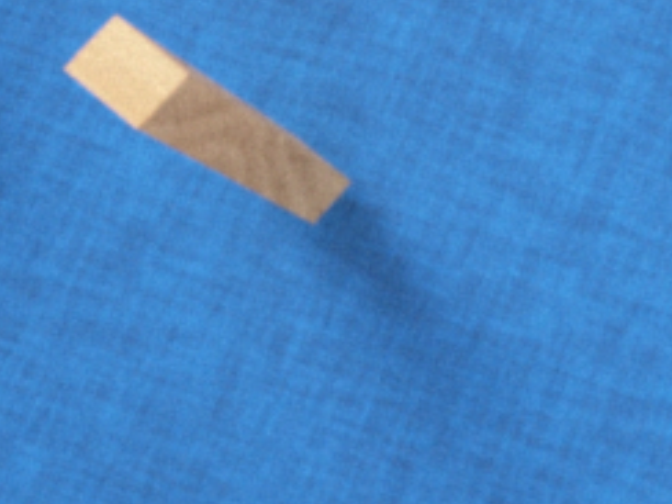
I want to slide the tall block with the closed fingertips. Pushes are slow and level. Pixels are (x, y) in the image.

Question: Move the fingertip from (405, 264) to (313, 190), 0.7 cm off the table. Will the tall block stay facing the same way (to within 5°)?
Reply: Yes
